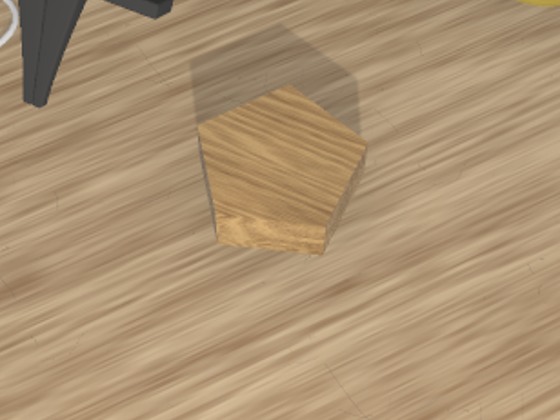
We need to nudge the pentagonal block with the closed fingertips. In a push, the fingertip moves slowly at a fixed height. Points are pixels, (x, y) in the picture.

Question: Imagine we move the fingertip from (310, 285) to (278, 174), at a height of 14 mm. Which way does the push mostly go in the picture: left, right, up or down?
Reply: up

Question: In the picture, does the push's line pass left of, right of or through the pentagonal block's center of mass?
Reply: Through it

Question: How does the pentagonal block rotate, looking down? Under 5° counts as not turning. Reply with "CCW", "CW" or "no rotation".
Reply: no rotation
